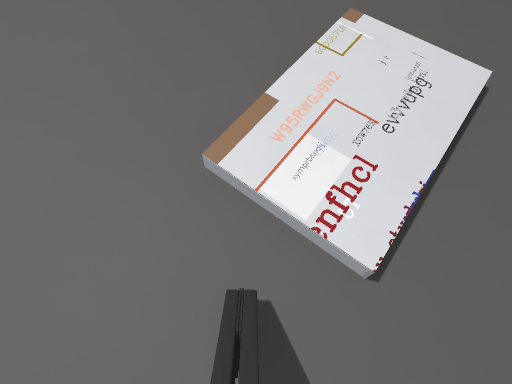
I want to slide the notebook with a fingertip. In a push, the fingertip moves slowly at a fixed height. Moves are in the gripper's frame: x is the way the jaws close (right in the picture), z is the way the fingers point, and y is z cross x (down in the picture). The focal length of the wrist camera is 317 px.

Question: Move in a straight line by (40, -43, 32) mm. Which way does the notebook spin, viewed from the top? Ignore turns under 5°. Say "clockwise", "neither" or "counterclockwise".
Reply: neither

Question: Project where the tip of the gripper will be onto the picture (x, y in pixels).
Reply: (325, 195)
